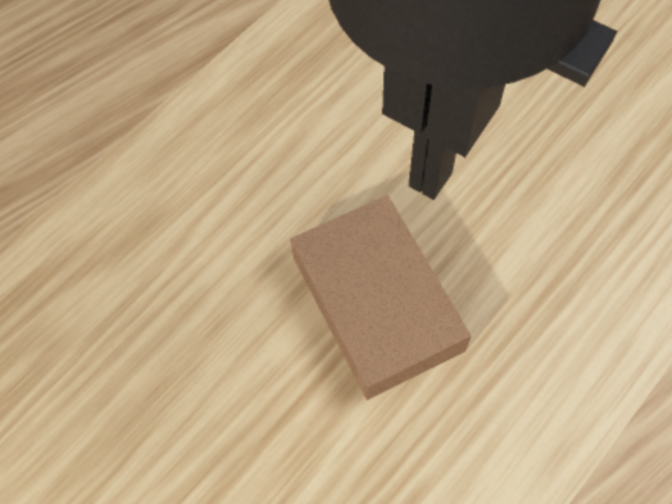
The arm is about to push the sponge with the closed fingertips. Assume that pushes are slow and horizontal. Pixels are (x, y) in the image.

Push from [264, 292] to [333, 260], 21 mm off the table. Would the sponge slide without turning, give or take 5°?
No
